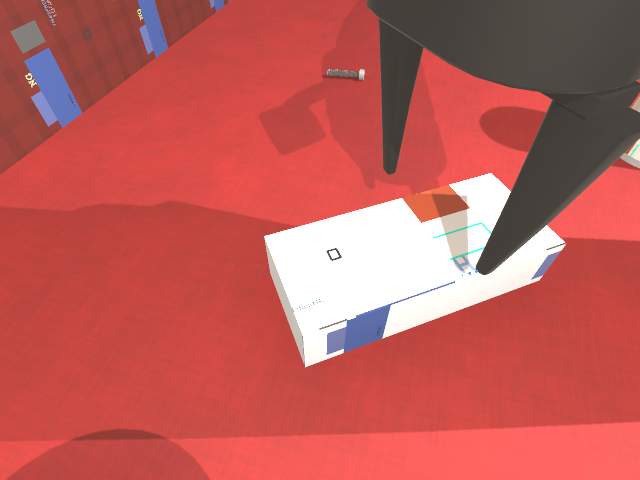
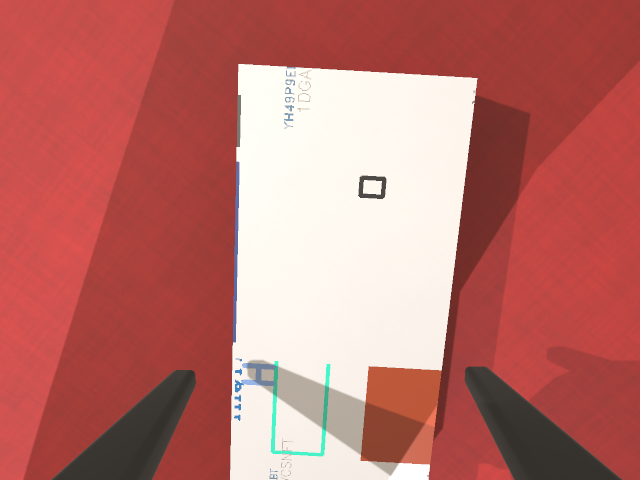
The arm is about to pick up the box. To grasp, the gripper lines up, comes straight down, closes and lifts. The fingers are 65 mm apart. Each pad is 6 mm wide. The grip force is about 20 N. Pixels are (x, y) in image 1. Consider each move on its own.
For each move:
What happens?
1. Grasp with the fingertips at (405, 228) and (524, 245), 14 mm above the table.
A finger hits the box on the way in.
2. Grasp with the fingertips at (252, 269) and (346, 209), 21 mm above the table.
A finger catches its edge, and pushes it aside.
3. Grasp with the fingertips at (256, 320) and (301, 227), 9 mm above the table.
It slips out as the fingers close.
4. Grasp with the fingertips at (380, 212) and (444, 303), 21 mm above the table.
It's held firmly, and lifts cleanly.
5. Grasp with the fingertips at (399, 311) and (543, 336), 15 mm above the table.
A finger hits the box on the way in.
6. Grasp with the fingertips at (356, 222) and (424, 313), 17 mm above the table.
It's held firmly, and lifts cleanly.
